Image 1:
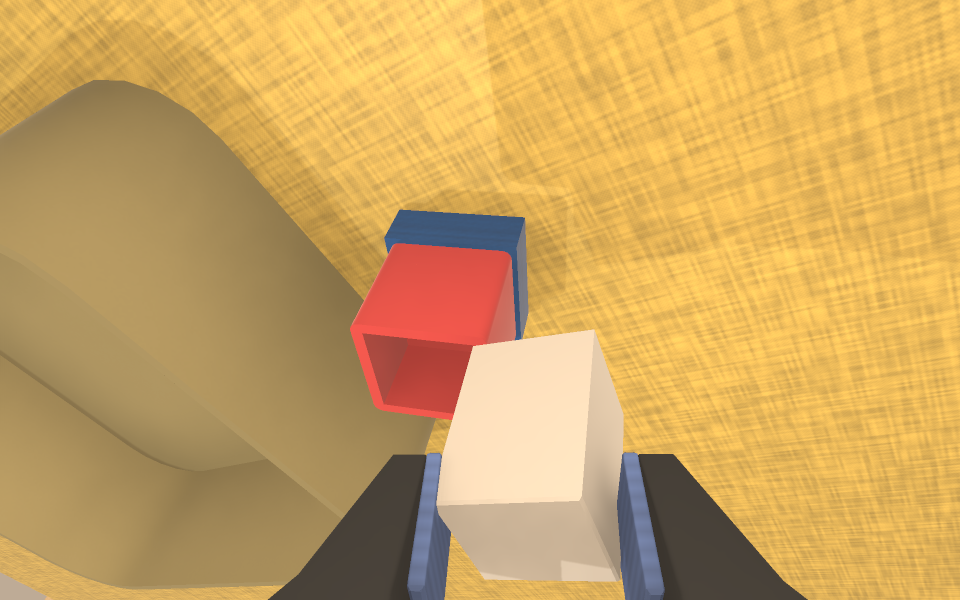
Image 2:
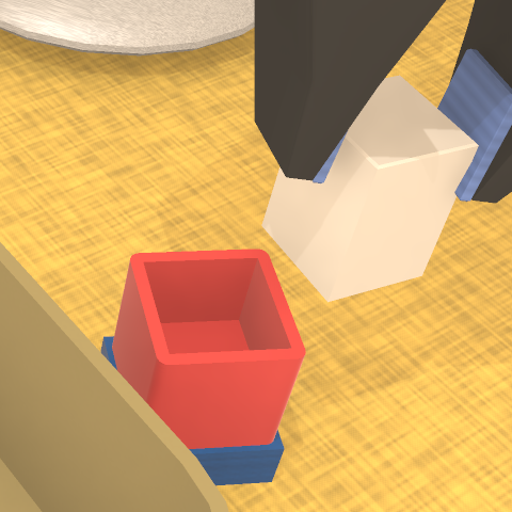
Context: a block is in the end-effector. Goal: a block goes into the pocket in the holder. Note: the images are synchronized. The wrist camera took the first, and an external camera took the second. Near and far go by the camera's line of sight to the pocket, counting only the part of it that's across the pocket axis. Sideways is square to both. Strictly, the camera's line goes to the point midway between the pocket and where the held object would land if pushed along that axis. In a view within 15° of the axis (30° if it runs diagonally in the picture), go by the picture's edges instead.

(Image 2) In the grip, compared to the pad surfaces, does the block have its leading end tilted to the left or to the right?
right
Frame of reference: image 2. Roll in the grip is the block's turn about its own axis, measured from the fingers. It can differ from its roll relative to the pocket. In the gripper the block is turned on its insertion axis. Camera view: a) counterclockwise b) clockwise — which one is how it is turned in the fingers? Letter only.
a
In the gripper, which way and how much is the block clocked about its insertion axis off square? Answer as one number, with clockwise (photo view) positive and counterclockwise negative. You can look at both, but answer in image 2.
-17.2°
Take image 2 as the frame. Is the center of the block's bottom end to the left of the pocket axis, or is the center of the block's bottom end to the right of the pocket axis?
right
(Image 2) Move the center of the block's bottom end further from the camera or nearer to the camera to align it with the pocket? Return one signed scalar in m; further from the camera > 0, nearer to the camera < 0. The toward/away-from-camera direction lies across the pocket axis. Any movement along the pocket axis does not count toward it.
-0.0193
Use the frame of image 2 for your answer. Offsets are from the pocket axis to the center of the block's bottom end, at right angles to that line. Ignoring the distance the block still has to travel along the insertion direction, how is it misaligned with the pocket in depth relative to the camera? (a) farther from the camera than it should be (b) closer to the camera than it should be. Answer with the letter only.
a
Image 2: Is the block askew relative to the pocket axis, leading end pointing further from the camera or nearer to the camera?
nearer
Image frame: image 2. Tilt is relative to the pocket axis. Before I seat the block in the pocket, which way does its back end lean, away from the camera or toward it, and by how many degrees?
Away from the camera, by 3.1 degrees.
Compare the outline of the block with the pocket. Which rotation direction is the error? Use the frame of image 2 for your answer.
Counterclockwise
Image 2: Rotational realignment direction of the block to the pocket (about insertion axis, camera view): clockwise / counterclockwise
clockwise
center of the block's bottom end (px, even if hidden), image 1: [550, 379]
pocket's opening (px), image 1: [425, 377]
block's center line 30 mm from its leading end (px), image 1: [527, 539]
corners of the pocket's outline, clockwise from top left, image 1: [362, 333], [474, 345], [483, 417], [383, 404]
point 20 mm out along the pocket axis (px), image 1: [393, 465]
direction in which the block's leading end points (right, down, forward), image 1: [0.19, -0.65, 0.74]
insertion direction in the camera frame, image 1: [0.22, -0.68, 0.70]
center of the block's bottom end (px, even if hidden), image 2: [340, 252]
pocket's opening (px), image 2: [215, 303]
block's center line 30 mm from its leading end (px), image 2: [388, 121]
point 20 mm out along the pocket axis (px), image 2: [238, 223]
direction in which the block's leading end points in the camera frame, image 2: [-0.10, 0.76, 0.64]
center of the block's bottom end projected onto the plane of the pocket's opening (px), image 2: [335, 265]
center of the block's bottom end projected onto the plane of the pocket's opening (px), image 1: [552, 364]
